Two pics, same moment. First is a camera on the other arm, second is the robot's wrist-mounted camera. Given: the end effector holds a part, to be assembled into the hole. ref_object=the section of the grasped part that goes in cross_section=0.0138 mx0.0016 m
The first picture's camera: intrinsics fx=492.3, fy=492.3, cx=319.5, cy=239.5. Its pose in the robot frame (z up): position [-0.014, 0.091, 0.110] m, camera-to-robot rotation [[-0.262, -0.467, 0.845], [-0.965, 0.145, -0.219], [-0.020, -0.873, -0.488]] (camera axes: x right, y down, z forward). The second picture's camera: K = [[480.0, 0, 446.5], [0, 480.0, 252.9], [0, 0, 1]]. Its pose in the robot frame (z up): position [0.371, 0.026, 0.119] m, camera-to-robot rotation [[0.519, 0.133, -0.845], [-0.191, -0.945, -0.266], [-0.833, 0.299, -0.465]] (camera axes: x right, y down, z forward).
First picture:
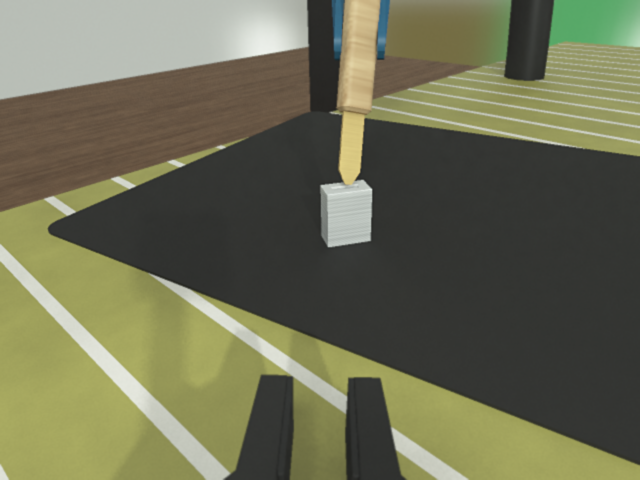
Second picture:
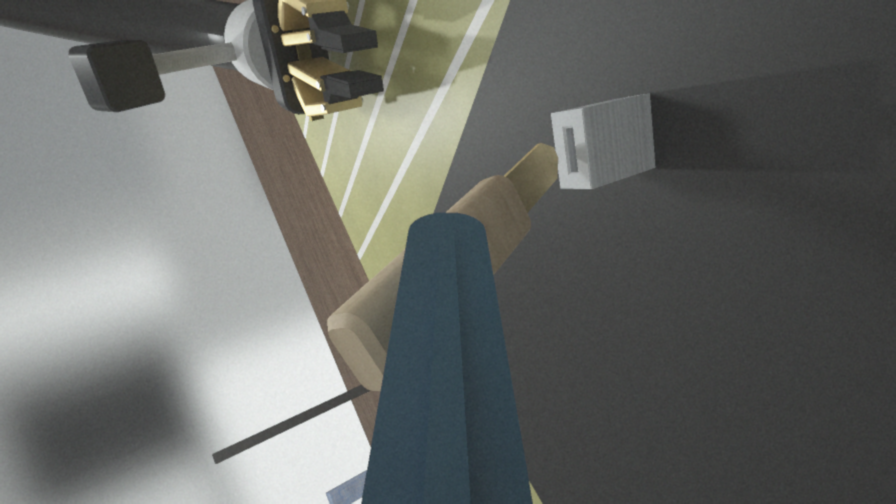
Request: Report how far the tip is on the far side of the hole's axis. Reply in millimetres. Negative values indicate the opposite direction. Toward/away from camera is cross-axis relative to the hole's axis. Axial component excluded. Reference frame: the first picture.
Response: -4.0
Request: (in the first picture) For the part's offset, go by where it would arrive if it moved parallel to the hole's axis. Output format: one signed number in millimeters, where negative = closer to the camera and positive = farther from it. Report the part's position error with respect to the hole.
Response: -4.0
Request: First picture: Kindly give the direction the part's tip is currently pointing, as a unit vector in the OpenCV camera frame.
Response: [-0.08, 1.00, 0.06]
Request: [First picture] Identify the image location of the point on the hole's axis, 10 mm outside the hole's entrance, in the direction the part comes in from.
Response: (346, 171)
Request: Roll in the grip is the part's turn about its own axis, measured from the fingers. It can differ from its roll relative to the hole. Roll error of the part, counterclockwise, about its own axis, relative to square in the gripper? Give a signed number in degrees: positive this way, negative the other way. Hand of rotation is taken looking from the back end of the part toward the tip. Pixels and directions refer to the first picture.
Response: 31
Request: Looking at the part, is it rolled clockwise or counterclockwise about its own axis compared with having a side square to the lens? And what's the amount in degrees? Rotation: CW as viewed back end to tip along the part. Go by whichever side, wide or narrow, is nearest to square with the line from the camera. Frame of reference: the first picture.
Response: Counterclockwise, 29°
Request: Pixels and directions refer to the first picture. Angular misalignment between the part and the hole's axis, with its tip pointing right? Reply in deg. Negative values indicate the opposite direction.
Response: -4
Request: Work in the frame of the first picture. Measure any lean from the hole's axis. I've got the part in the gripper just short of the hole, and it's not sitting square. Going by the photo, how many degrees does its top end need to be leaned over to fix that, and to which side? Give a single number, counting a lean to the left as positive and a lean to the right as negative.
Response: 4°
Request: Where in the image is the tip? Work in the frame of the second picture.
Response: (555, 153)
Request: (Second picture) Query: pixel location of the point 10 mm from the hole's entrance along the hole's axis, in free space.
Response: (549, 156)
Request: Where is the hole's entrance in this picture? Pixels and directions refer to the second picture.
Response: (570, 150)
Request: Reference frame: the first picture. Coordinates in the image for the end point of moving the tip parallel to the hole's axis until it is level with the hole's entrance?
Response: (348, 189)
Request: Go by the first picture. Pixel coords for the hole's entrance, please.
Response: (346, 187)
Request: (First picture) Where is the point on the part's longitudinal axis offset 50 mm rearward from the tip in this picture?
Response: (354, 98)
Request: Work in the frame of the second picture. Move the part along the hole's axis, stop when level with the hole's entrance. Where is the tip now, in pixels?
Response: (561, 151)
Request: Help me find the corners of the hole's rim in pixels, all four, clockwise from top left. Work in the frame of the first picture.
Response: (332, 187), (357, 184), (359, 186), (334, 189)
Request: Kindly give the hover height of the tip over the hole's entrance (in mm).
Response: 3.3 mm
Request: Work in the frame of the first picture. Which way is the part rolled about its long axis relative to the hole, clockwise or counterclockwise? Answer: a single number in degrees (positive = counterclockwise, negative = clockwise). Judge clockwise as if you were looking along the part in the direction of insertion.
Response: 10
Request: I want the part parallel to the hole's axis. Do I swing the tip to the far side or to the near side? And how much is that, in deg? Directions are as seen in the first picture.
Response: Far side, 26°
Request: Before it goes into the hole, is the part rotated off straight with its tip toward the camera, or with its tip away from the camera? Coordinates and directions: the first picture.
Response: It's rotated with its tip toward the camera.
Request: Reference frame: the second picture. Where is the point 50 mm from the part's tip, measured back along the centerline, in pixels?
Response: (494, 217)
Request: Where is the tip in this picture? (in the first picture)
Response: (348, 184)
